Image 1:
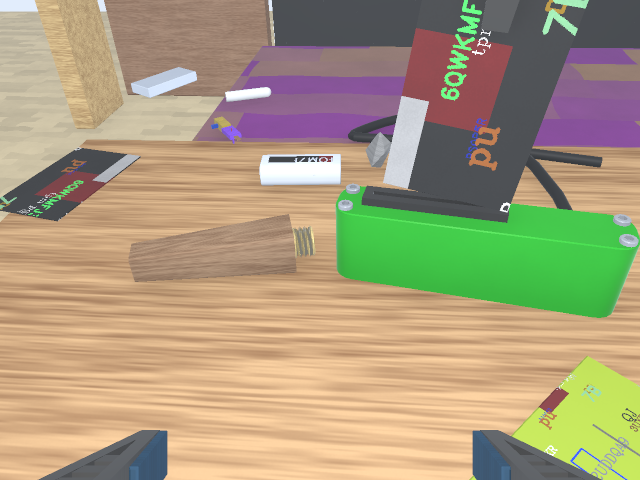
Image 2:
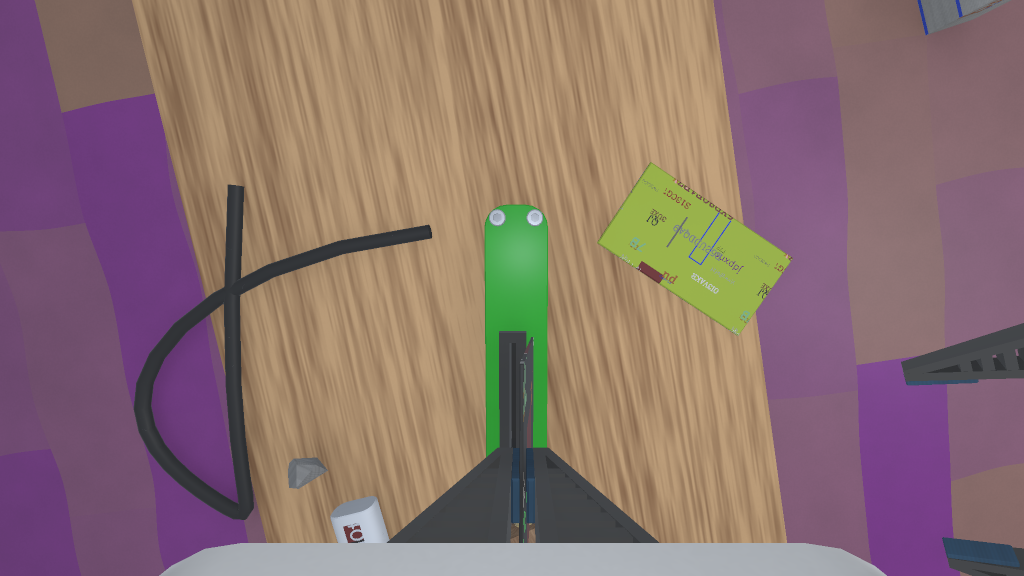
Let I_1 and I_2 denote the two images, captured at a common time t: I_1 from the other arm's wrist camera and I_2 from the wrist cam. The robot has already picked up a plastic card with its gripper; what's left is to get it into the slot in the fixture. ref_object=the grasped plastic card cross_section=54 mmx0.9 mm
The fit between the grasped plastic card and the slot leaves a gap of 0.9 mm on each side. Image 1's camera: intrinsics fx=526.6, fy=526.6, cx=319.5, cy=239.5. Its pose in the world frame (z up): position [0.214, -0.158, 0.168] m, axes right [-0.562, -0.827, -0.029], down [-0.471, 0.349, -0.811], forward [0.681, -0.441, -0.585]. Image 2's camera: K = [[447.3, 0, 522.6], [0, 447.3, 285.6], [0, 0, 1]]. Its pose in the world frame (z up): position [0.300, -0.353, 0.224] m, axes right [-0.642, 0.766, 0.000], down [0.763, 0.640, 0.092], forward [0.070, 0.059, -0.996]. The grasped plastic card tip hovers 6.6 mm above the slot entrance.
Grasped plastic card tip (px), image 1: [444, 197]
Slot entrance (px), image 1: [434, 199]
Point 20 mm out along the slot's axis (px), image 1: [438, 159]
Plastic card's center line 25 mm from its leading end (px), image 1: [459, 144]
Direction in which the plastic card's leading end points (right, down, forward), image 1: [-0.12, 0.81, 0.58]
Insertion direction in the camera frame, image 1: [0.03, 0.81, 0.58]
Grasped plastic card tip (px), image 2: [532, 404]
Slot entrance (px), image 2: [512, 408]
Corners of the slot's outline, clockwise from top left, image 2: [509, 343], [516, 343], [516, 472], [509, 472]
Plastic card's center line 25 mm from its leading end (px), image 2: [530, 420]
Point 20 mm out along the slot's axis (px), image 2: [511, 428]
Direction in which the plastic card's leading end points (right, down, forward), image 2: [0.05, 0.05, 1.00]
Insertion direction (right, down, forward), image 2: [0.00, -0.09, 1.00]
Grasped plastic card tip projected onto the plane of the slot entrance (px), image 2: [531, 398]
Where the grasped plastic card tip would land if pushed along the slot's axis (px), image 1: [442, 210]
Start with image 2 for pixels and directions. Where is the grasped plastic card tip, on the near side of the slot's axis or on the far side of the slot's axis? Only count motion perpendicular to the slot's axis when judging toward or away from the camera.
Near side
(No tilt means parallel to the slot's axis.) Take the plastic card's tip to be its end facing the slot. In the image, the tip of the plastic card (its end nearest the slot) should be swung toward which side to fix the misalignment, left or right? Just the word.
left
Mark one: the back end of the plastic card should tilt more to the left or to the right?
right
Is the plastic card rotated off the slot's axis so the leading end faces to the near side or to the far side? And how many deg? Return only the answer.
8.0° to the far side
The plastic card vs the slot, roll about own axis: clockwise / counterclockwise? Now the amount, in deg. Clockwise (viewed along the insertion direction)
0.0°
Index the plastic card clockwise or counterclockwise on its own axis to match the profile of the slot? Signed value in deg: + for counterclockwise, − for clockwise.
0.0
